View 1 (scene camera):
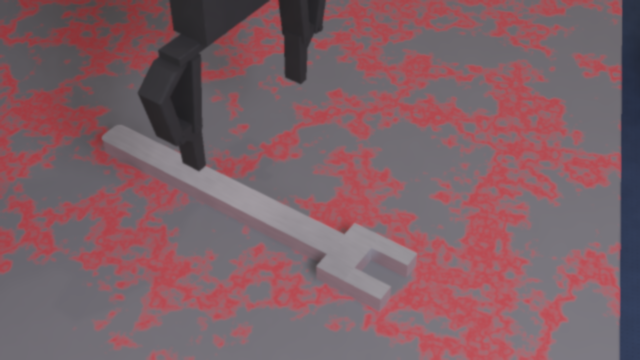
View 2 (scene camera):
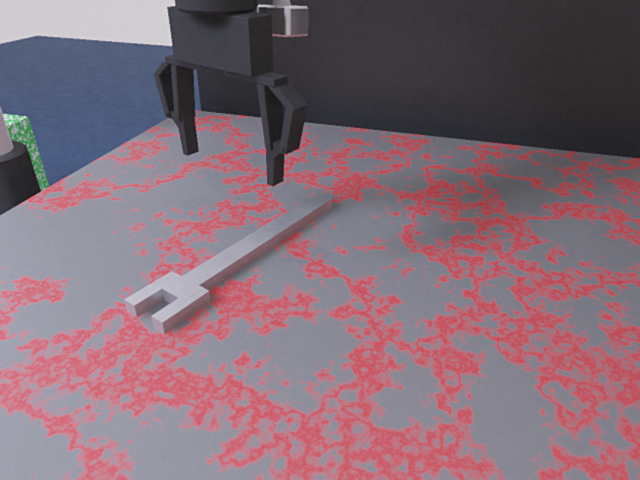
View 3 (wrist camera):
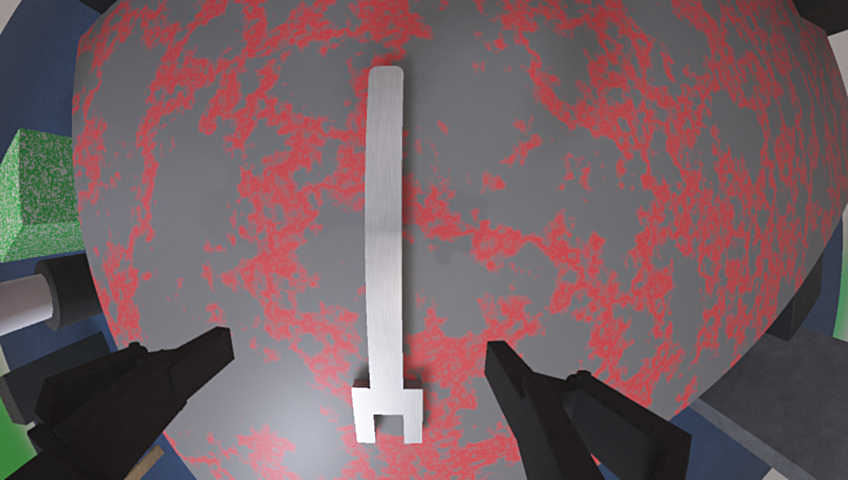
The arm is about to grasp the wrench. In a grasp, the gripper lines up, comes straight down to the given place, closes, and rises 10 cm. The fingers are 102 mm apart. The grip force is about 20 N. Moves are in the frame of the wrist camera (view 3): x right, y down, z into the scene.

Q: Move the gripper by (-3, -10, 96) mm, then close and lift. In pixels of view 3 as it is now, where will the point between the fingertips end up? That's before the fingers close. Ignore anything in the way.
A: (378, 291)

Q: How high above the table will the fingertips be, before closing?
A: 5 mm

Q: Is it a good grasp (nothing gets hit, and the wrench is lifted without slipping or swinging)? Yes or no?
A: Yes

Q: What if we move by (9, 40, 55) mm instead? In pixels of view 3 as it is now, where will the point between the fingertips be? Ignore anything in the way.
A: (390, 387)

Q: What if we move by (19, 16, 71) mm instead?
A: (410, 340)
